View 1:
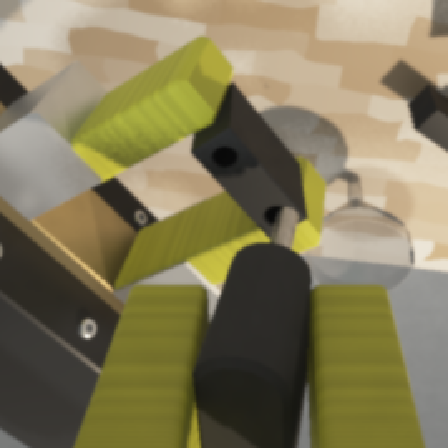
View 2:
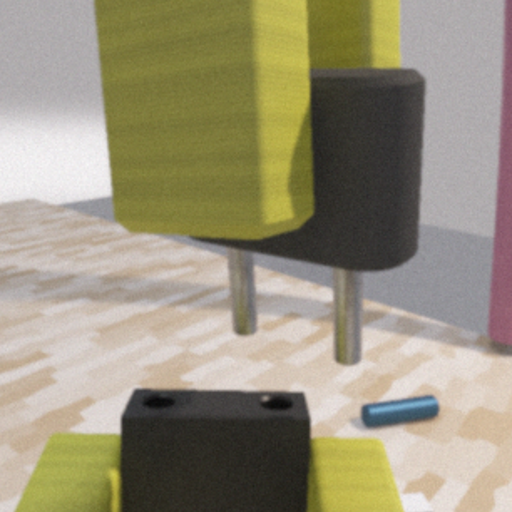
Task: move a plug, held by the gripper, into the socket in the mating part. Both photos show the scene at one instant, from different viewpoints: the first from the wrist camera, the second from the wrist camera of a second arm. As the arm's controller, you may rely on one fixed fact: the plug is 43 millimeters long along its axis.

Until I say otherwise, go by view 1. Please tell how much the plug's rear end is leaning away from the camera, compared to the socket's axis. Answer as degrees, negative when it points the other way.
+2.1
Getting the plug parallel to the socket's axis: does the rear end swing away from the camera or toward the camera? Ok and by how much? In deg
Toward, 2.1°
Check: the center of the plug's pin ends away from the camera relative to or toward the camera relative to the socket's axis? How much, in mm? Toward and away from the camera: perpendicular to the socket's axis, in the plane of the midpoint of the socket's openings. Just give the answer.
Away, 10 mm
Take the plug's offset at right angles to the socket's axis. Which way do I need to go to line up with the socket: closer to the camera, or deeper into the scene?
Closer to the camera.
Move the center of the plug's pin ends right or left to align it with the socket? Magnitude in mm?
Left, 7 mm
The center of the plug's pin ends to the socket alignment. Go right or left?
Left
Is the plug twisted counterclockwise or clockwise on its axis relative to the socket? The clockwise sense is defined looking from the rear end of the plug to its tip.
Clockwise
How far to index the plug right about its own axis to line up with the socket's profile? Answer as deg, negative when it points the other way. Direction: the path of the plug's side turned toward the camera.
-34.7
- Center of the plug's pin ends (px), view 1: (288, 249)
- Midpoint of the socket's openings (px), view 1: (251, 187)
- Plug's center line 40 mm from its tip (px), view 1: (246, 433)
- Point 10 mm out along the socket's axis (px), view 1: (251, 216)
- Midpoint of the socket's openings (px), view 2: (218, 401)
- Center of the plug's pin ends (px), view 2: (294, 345)
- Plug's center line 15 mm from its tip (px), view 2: (290, 259)
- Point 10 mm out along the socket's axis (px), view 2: (219, 342)
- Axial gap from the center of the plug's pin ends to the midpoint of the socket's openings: 10 mm
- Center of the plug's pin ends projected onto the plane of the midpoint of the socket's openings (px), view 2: (291, 400)
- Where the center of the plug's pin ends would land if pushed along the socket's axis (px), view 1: (285, 221)
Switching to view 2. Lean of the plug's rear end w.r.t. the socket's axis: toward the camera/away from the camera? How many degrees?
Toward, 11.8°
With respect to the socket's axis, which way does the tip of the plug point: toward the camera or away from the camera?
Away
